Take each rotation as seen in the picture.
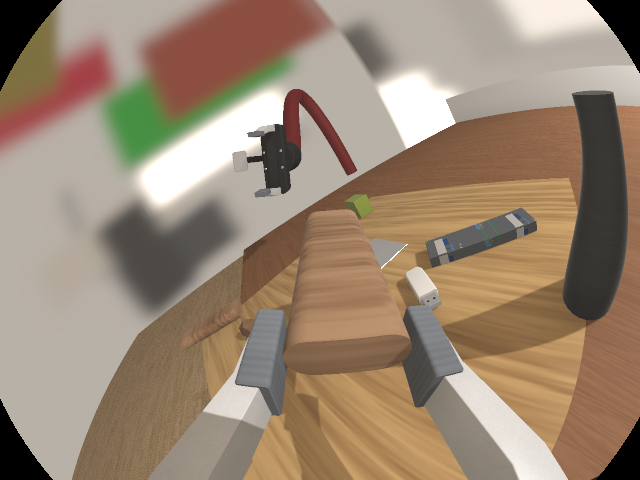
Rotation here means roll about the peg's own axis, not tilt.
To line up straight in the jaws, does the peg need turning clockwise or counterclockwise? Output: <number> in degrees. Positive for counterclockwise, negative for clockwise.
-5
